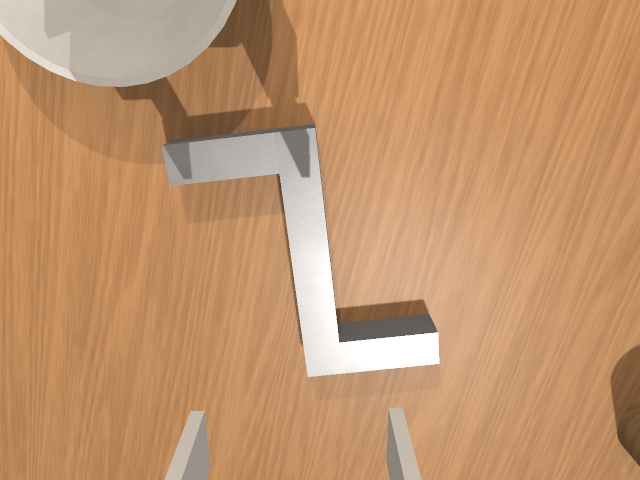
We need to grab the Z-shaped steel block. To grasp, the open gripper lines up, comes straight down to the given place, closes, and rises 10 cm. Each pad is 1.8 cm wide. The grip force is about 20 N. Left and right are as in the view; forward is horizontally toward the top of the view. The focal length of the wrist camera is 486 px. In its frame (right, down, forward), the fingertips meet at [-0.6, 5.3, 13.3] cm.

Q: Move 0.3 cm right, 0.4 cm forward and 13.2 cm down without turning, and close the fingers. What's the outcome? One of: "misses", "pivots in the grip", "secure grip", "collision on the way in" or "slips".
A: secure grip
